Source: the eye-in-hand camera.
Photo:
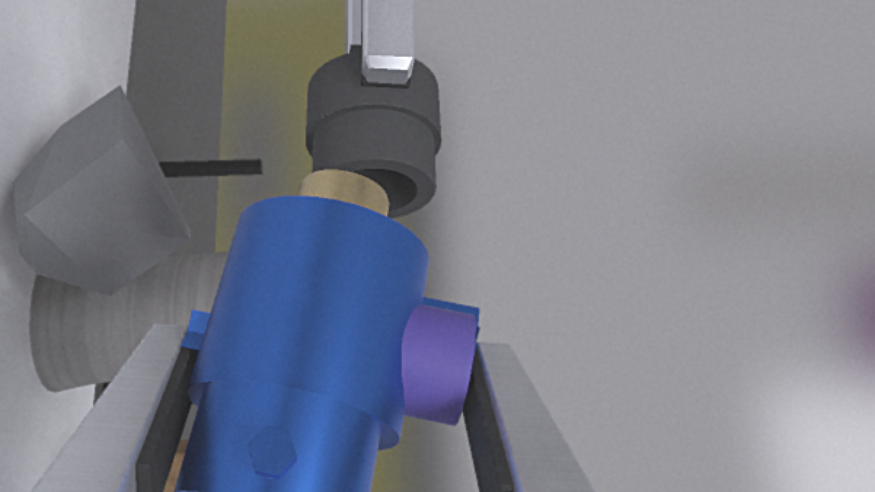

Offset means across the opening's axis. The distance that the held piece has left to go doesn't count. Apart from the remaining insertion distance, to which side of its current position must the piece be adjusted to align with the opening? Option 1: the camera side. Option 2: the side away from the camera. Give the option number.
2
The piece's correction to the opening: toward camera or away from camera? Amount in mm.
Away from camera, 19.2 mm.
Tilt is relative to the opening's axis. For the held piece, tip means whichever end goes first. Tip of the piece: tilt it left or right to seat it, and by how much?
Left by 11°
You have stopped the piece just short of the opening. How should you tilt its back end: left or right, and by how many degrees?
Right, 11°
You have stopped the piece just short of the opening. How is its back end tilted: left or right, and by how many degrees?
Left, 11°
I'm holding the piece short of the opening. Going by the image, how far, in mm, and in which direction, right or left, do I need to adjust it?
5.2 mm, right
